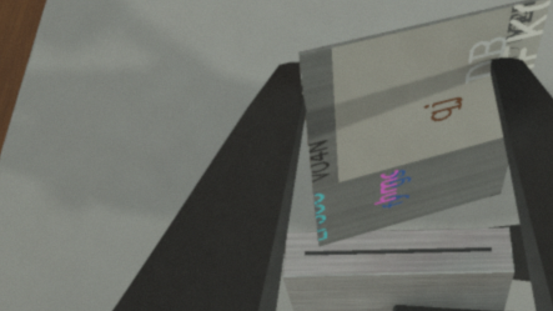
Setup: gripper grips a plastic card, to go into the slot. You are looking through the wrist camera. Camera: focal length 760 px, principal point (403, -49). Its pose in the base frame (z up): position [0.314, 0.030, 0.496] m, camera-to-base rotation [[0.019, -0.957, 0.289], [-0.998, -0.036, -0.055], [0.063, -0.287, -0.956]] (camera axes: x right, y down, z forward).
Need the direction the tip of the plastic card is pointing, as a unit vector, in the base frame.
[-0.47, -0.03, -0.88]
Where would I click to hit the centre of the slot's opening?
(398, 251)
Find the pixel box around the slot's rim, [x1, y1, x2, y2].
[307, 247, 488, 255]
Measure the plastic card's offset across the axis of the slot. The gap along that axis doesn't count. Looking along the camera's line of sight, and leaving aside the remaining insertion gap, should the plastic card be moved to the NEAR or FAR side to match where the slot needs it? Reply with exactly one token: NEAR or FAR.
NEAR
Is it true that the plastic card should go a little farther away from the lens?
No
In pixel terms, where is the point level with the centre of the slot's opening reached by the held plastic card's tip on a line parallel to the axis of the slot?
(412, 236)
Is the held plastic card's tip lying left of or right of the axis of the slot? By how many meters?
Right, 0.0042 m
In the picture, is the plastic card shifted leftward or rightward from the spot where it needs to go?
It's shifted rightward.
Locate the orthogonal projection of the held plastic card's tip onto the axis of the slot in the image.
(397, 233)
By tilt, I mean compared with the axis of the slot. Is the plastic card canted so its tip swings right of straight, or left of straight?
Left
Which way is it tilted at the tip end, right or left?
left
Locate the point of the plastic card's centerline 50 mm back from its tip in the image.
(421, 120)
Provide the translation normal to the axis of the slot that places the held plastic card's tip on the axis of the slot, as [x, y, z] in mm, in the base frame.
[-4.0, 4.2, 1.7]
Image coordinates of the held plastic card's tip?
(412, 218)
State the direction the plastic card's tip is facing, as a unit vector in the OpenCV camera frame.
[-0.03, 0.71, 0.71]
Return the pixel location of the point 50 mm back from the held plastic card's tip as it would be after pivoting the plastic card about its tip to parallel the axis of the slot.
(412, 126)
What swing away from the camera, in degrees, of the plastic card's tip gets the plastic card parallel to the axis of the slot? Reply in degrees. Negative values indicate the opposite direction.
2
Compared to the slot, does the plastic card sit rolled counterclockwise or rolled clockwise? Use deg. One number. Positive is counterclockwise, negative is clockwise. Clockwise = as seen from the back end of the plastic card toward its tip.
17
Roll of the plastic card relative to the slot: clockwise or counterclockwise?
Counterclockwise
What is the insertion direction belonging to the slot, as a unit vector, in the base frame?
[-0.44, -0.07, -0.89]
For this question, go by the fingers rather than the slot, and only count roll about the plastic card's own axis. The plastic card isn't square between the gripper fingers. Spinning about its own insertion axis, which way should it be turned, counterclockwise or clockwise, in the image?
clockwise
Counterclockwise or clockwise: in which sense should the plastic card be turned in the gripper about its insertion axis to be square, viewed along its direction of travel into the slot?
Clockwise
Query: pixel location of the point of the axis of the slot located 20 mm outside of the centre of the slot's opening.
(397, 222)
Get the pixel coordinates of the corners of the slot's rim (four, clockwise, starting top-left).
(308, 251), (488, 247), (488, 251), (307, 255)
